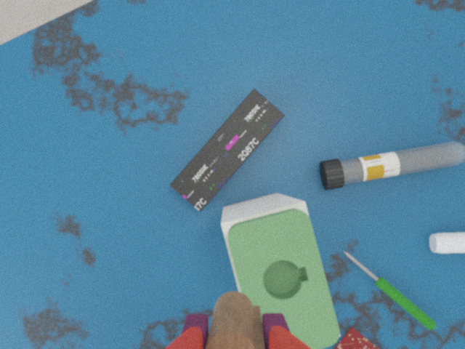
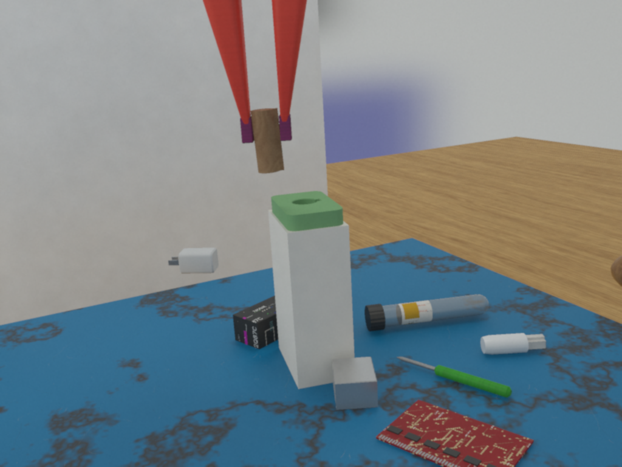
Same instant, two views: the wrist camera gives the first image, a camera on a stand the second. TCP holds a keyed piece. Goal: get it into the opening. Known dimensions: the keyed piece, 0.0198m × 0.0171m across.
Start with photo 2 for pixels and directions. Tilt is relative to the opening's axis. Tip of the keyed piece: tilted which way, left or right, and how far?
2.4° to the right
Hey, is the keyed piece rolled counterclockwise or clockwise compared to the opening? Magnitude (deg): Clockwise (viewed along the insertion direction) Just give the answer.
14.3° clockwise
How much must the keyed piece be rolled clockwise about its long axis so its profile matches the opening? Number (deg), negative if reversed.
-14.3
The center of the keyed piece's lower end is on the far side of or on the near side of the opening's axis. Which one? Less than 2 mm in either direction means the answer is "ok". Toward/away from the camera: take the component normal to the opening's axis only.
near side
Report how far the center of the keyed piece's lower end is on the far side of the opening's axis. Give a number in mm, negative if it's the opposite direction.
-5.3
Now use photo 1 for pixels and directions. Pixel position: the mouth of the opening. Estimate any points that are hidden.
(282, 280)
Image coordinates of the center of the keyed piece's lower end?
(233, 310)
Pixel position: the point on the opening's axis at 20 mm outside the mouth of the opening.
(288, 290)
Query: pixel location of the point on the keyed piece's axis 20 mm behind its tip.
(232, 327)
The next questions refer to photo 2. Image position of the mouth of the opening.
(304, 201)
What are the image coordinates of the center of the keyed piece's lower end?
(269, 171)
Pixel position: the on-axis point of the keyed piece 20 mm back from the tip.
(266, 144)
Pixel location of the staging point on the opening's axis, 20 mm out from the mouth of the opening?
(303, 176)
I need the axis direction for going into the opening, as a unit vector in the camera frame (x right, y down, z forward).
[0.06, 0.96, 0.28]
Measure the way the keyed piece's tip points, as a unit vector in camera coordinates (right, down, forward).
[0.10, 0.95, 0.29]
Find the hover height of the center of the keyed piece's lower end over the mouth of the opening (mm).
26.6
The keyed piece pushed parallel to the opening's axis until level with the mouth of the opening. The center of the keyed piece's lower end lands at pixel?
(272, 205)
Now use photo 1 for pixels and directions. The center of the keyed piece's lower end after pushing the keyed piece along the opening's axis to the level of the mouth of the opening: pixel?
(233, 293)
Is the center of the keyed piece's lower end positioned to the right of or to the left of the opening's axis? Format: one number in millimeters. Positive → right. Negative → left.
-25.8
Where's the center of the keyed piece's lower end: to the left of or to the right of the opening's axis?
left
